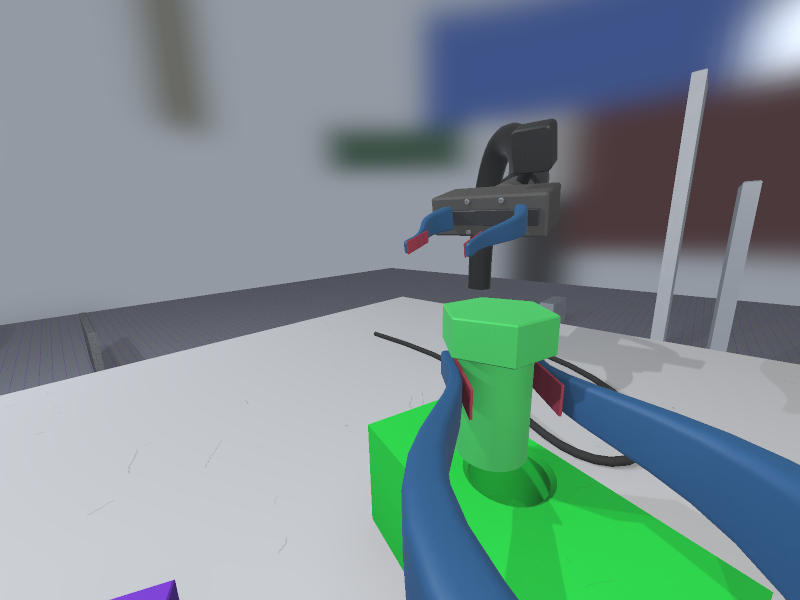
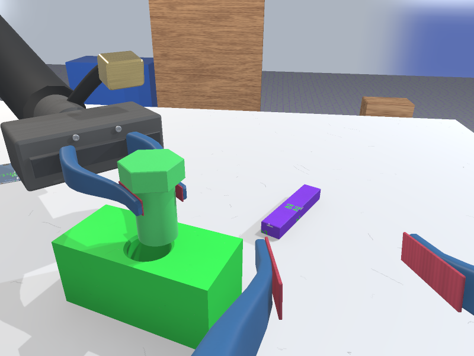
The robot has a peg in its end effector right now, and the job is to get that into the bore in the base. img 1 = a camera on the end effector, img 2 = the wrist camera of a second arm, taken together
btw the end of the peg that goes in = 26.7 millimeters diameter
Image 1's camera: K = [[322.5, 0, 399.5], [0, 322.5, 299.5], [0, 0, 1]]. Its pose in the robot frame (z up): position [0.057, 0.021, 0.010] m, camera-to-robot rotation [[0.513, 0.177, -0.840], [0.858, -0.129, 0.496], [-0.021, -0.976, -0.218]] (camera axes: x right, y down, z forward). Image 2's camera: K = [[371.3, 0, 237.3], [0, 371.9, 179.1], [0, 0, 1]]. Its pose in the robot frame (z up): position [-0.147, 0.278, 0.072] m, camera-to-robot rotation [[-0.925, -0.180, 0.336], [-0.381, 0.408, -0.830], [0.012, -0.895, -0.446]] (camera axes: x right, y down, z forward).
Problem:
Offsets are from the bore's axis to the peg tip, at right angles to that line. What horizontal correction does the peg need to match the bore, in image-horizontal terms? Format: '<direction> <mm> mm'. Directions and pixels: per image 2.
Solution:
left 7 mm
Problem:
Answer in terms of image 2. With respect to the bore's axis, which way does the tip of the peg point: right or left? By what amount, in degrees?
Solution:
0°
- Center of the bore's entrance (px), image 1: (507, 470)
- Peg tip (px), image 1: (490, 446)
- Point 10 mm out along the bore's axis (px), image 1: (509, 447)
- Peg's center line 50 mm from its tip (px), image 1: (496, 322)
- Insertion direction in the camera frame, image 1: [0.02, 0.98, 0.22]
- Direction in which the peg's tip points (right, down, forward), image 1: [0.02, 0.98, 0.22]
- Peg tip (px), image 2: (158, 234)
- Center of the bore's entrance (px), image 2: (149, 245)
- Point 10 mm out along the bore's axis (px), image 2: (147, 233)
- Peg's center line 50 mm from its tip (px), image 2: (151, 167)
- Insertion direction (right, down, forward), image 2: [-0.01, 0.89, 0.45]
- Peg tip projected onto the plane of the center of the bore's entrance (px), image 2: (159, 244)
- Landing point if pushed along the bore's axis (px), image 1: (489, 465)
